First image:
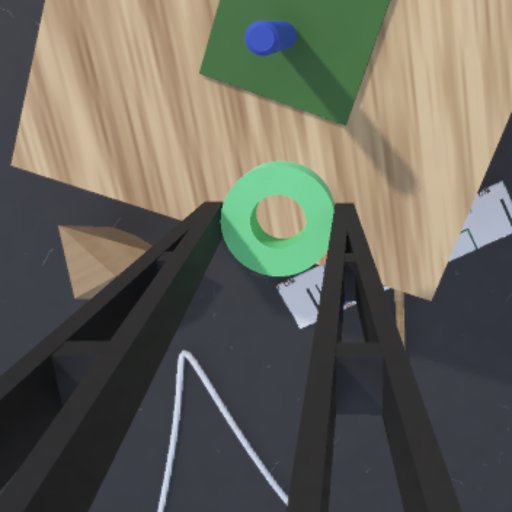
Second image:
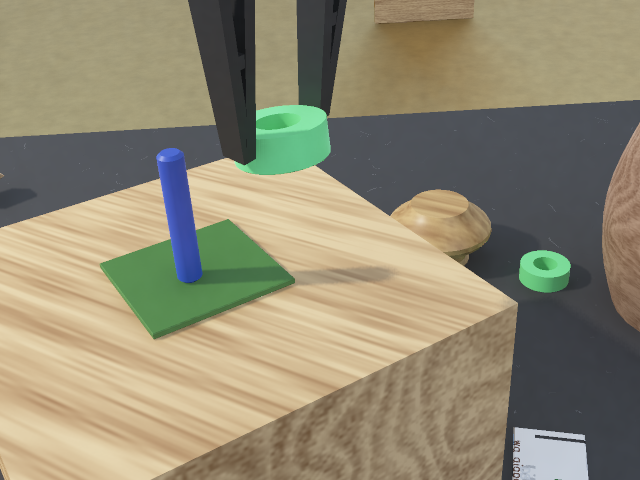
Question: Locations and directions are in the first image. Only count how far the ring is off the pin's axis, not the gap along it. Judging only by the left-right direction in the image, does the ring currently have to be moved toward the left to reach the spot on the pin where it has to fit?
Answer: Yes
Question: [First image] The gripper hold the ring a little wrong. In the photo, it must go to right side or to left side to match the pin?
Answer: Left side
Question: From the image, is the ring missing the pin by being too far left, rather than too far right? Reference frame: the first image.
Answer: No
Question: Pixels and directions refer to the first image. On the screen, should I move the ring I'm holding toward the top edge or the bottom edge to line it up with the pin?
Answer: top
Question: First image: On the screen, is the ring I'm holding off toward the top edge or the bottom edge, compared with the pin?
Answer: bottom
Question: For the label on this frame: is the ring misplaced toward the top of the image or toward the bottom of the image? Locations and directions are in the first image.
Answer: Bottom
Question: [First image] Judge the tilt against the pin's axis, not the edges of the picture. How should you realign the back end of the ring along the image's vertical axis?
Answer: Tilt it down
